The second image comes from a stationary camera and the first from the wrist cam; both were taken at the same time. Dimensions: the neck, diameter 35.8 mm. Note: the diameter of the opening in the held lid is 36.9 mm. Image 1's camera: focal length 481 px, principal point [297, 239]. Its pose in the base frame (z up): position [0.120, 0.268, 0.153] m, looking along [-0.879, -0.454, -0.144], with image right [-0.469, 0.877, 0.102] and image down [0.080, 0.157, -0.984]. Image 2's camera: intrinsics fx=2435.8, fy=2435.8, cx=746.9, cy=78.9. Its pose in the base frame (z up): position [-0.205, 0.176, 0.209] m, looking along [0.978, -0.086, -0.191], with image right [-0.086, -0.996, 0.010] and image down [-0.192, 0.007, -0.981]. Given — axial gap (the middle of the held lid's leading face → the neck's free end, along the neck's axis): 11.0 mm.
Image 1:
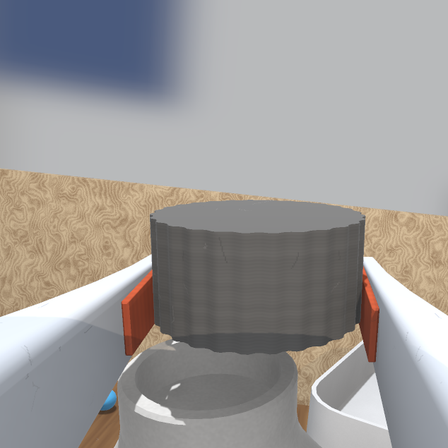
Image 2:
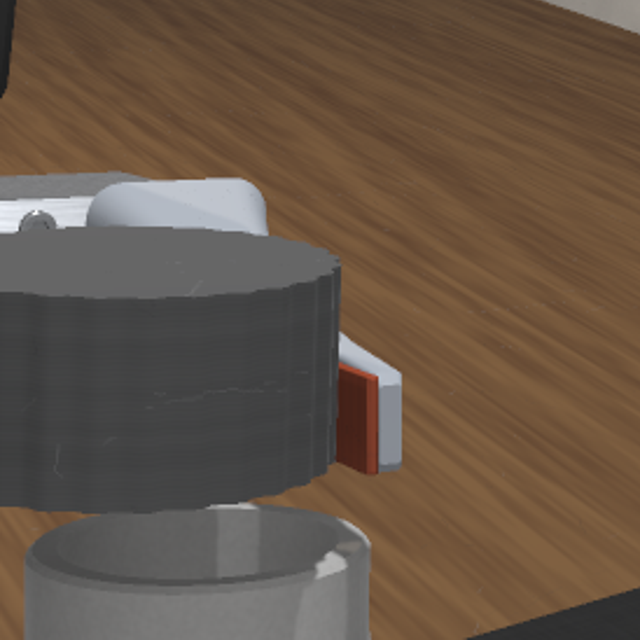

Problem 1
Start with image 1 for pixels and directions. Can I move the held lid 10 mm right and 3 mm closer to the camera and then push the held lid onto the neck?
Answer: Not yet. That move goes the wrong way. Swing the held lid's tail end 2° closer to the camera, pivoting on its leading end. Move the held lid 10 mm left and 3 mm closer to the camera. Then guide it straight on.
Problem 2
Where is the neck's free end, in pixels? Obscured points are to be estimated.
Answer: [210, 368]
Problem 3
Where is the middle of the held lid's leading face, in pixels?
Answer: [259, 310]
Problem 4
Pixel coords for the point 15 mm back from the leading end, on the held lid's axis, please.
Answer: [259, 239]
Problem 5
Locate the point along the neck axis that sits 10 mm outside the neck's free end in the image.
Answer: [209, 322]
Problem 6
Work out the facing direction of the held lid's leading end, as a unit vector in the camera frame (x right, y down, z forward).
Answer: [-0.02, 0.98, 0.20]
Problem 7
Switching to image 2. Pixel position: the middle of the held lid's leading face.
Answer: [127, 457]
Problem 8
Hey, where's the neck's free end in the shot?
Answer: [200, 541]
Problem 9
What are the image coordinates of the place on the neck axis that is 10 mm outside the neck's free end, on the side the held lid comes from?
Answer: [200, 448]
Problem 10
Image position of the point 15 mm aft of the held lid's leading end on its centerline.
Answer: [130, 312]
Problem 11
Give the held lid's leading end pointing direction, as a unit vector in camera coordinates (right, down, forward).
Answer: [-0.05, 0.99, 0.10]
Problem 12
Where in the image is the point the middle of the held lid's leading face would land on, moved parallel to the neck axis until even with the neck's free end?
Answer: [126, 563]
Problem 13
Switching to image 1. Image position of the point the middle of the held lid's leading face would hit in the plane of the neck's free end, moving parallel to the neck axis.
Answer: [259, 358]
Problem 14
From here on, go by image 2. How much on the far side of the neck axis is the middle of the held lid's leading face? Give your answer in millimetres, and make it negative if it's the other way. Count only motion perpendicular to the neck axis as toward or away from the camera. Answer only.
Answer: -8
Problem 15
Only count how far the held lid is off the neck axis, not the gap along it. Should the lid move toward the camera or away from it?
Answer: away
